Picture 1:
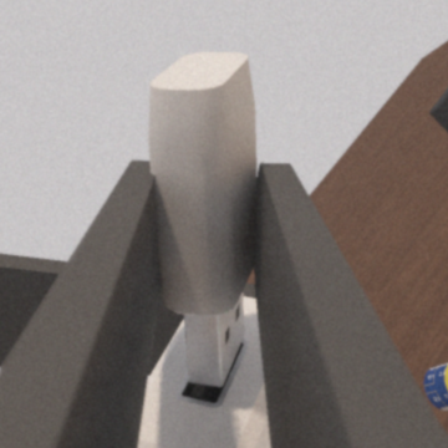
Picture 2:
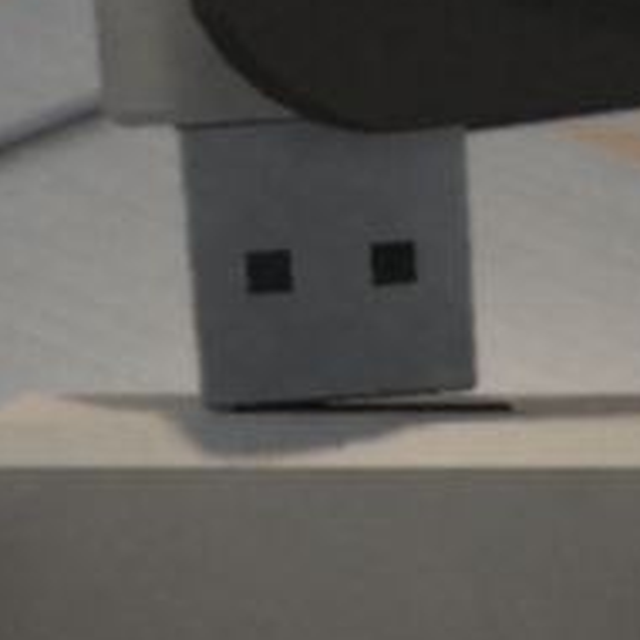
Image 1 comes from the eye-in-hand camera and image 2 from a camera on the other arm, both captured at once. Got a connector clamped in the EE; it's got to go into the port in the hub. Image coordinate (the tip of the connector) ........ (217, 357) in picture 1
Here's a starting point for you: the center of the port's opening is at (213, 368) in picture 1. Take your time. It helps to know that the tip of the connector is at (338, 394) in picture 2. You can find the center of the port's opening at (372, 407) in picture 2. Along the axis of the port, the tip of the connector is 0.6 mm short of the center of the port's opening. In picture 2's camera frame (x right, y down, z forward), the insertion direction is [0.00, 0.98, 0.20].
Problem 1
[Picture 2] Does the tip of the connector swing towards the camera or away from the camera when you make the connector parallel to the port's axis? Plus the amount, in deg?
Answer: towards, 3°
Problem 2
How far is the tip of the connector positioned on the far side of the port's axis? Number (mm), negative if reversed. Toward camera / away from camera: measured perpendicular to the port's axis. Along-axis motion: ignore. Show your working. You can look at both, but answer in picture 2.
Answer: Picture 2: tip at (338, 394), port at (372, 407)
Picture 1: tip at (217, 357), port at (213, 368)
Let g be the gap along the axis, d the offset away from picture 2's camera, and s the offset to the right in picture 2
s ≈ -1.5 mm
In picture 2 it looks 0.6 mm out along the axis: 1.0 g + 0.09 d = 0.6
In picture 1 it looks 0.6 mm across the axis (right is positive): 0.94 d - 0.33 s = 0.6
Solving: g = 0.6 mm, d = 0.1 mm
Final answer: 0.1
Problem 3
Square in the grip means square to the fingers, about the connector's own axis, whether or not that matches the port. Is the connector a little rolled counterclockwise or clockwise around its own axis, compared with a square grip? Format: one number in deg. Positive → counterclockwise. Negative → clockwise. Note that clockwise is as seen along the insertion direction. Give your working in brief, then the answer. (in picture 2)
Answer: Across its tip, its midline runs from (202, 404) to (473, 384)
Square in the fingers, that would run from (206, 409) to (464, 379)
So it's rolled about 16° clockwise
Final answer: -16
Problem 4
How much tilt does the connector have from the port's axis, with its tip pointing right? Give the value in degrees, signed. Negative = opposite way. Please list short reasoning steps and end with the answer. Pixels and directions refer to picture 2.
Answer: Tip at (338, 394)
10 mm back along its center line: (322, 162)
If it were straight, that would be at (337, 161)
The difference has a component of 15.3 px left
At about 23.27 px/mm, that's 15.3 / 23.27 = 0.7 mm
Its tail end leans asin(0.7 / 10) = 4° that way, so its tip points right
Final answer: 4
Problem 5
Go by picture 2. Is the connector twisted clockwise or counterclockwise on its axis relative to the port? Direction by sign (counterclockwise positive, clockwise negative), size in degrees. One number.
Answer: 3
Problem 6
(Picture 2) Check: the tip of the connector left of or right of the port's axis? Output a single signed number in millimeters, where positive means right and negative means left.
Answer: -1.5
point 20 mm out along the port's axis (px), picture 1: (211, 239)
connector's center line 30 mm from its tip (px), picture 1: (205, 144)
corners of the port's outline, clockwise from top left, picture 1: (211, 336), (244, 343), (216, 404), (180, 395)
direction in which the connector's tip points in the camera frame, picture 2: [0.07, 0.96, 0.25]
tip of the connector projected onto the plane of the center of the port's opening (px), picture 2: (338, 407)
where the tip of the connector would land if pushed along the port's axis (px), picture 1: (217, 361)
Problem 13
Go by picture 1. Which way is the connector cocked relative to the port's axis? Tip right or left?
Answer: right
